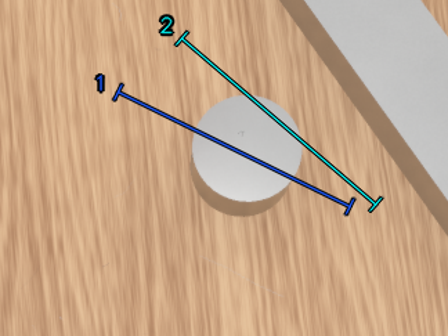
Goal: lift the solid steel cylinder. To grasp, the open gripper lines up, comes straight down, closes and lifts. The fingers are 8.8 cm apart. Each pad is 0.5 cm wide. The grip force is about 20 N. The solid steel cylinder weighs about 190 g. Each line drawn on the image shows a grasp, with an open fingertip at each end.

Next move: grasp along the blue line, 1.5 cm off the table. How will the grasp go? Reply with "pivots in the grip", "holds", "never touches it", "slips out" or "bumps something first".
holds
